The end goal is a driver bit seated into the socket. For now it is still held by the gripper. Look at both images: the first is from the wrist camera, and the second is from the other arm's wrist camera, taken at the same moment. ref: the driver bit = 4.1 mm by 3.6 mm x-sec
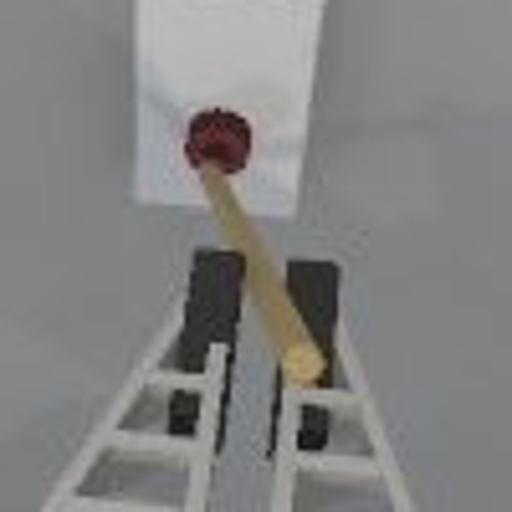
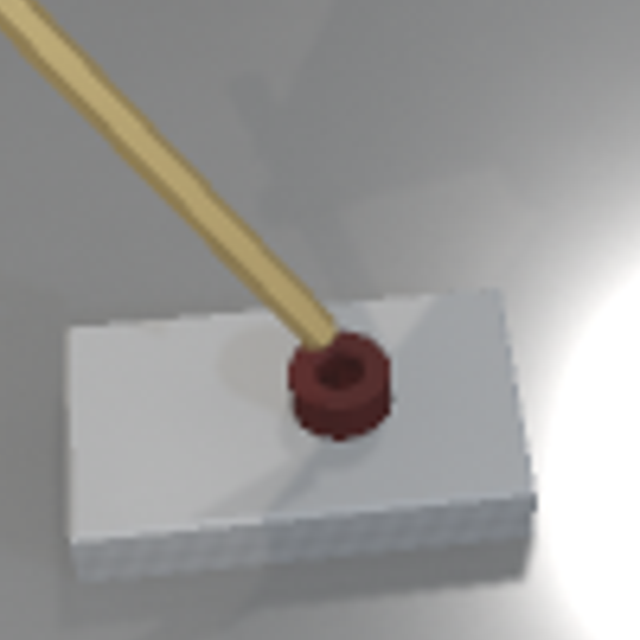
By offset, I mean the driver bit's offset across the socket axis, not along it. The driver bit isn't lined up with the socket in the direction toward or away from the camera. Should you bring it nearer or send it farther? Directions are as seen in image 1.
Farther
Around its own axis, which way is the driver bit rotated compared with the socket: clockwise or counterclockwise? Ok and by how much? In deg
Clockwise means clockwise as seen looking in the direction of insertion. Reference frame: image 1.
Unclear from this view: probably between 23° clockwise and 23° counterclockwise. I'd look again from closer, or from another side.
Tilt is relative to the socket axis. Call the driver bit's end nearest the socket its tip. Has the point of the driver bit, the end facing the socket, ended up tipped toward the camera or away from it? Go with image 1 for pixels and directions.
Away from it
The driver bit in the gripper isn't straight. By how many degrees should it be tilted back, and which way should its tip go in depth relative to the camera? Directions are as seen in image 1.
33°, tip toward the camera
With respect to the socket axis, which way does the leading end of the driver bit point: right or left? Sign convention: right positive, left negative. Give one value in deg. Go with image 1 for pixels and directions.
-8
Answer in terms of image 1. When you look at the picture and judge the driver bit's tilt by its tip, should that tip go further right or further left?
The tip should go further right.
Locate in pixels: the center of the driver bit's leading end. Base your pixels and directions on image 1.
x=209, y=173
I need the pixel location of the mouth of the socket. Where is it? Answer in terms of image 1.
x=216, y=153
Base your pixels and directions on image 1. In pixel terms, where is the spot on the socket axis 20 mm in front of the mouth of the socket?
x=202, y=245
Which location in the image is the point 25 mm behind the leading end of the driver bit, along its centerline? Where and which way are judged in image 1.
x=227, y=210
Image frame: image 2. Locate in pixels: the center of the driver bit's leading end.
x=324, y=336
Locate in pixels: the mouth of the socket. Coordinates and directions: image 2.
x=338, y=369
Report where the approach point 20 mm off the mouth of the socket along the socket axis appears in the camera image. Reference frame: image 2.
x=327, y=230
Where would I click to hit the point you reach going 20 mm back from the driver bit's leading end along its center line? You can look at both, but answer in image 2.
x=195, y=201
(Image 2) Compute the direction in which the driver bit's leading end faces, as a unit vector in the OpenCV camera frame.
[0.53, 0.56, 0.63]
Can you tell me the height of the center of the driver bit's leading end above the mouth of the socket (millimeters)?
5.8
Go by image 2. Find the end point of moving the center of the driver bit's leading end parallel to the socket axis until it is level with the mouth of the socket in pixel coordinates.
x=327, y=374
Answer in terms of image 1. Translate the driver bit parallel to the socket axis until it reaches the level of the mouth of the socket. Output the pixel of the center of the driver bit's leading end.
x=213, y=147
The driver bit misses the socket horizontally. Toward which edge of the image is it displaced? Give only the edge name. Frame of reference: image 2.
left
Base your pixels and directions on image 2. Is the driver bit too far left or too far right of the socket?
left
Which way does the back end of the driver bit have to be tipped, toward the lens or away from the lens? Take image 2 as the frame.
Toward the lens
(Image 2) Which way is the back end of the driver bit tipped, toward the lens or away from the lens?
Away from the lens
